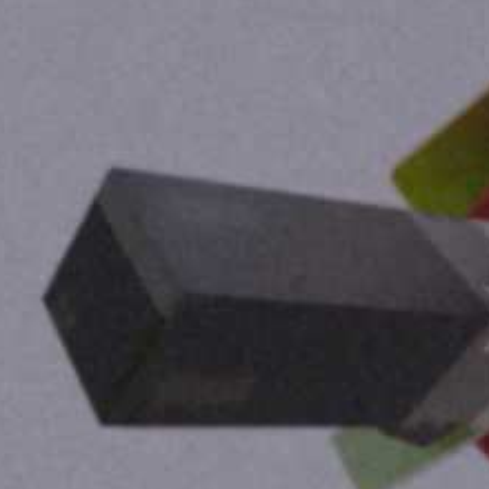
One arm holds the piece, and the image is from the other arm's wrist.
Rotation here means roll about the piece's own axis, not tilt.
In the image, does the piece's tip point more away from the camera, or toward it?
toward

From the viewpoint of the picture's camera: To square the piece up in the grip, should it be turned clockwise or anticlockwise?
clockwise

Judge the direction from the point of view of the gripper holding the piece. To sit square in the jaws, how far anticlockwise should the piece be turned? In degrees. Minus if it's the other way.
12

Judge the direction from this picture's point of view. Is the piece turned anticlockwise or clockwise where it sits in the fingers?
anticlockwise

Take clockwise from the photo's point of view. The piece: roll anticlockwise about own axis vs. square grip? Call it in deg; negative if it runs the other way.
12
